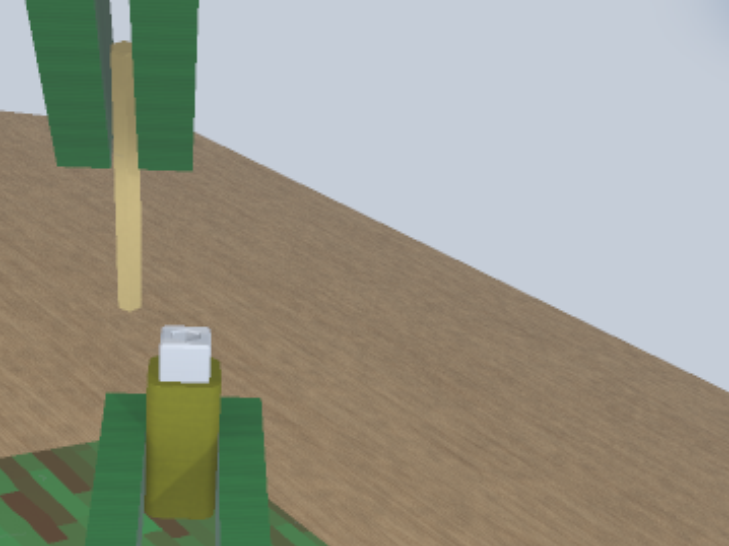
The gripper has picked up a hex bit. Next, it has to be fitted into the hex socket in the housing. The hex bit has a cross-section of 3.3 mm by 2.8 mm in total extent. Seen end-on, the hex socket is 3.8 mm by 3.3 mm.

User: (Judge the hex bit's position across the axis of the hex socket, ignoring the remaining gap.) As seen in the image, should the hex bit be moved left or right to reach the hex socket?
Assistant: Right

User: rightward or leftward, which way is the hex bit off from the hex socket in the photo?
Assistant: leftward

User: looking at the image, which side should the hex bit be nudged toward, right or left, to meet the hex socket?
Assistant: right

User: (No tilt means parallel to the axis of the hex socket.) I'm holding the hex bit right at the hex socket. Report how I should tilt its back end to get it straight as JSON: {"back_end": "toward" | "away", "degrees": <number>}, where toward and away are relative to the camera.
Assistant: {"back_end": "away", "degrees": 21}

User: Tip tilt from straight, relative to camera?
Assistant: 21° away from the camera.
